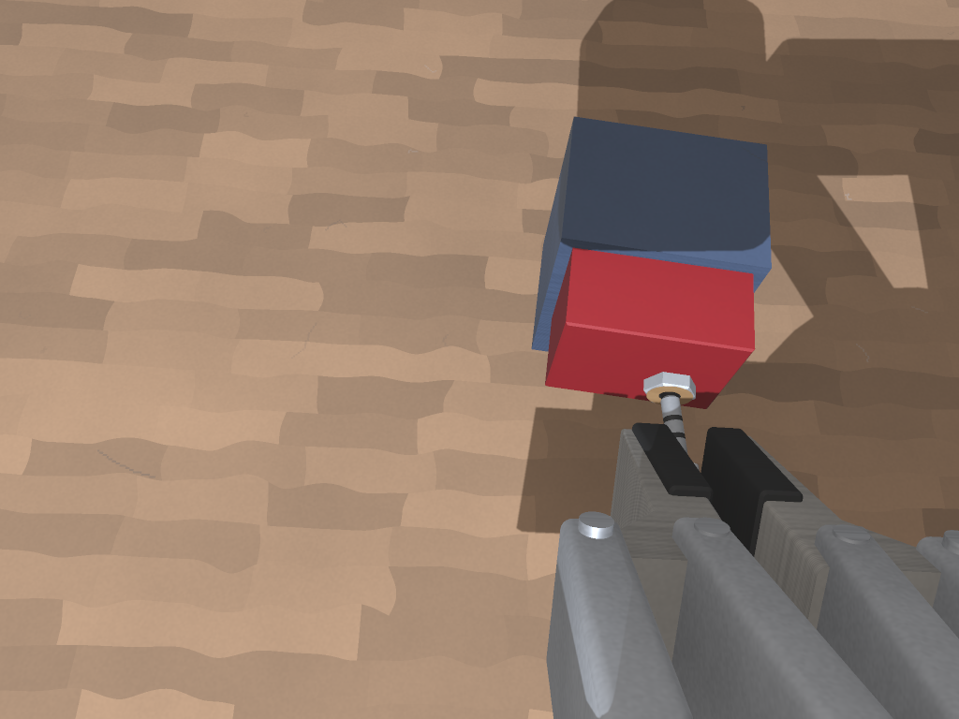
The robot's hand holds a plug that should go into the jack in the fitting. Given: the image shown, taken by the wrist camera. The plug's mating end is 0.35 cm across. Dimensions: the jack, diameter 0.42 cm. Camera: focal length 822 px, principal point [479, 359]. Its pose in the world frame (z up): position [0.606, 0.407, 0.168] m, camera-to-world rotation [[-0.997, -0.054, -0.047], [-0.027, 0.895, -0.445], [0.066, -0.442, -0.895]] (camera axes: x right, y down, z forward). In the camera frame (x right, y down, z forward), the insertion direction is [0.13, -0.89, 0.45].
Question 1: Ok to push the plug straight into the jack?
No. Swing the plug's rear end 9 degrees left and 3 degrees closer to the camera, pivoting on its tip. Move the plug 3 mm farther from the camera. Then slide it straight in.

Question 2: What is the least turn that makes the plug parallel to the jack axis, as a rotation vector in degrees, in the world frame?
[0, 0, -9]

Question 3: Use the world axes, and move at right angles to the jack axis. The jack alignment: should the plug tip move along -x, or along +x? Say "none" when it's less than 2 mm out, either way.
none

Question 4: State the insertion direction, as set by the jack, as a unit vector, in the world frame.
[-0.10, -0.99, 0.00]

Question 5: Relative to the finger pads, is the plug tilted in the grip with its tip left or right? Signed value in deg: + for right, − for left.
-4

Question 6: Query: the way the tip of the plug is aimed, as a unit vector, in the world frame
[0.06, -1.00, 0.00]
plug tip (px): [669, 397]
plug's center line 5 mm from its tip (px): [673, 422]
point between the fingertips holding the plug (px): [679, 481]
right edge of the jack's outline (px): [680, 396]
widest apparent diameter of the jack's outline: 22 px
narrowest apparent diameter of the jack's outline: 9 px
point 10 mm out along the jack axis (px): [668, 444]
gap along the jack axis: 2 mm
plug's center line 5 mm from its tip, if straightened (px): [668, 421]
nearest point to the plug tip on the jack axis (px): [669, 403]
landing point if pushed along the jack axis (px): [669, 389]
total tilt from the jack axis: 9 degrees
